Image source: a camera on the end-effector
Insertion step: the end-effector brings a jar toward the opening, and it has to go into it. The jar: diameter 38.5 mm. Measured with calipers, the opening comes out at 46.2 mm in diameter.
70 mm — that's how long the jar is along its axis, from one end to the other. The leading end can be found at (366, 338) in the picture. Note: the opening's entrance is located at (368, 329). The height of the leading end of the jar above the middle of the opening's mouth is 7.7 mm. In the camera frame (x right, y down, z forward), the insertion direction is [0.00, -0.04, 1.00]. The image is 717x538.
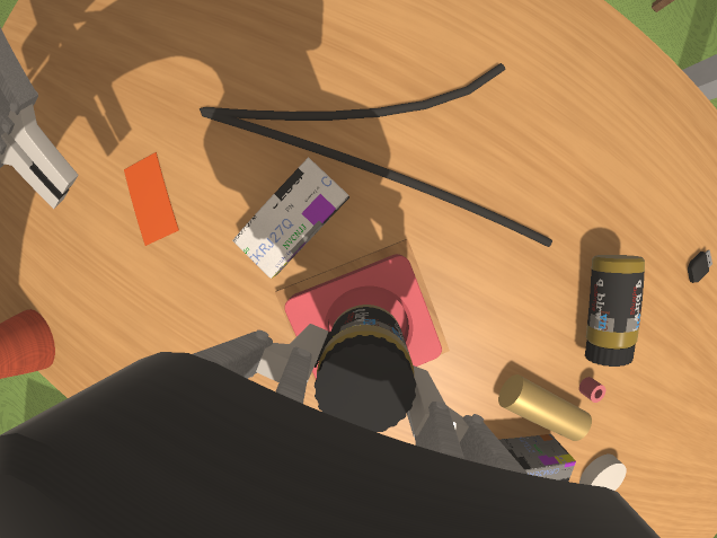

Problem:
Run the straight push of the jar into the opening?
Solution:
Yes. It's lined up and straight, so guide it straight in.
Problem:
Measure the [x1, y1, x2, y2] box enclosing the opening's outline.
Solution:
[327, 289, 409, 367]
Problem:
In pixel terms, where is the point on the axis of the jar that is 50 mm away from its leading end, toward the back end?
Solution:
(365, 371)
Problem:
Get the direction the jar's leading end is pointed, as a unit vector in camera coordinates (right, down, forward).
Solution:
[0.03, -0.02, 1.00]
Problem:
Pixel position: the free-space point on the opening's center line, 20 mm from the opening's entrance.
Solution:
(369, 340)
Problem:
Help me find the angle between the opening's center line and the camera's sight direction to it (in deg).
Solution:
16°
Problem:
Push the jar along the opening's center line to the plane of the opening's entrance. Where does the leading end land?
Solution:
(365, 334)
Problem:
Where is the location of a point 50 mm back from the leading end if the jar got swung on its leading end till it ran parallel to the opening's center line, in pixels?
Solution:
(369, 374)
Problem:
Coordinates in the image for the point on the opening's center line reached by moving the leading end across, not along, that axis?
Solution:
(369, 333)
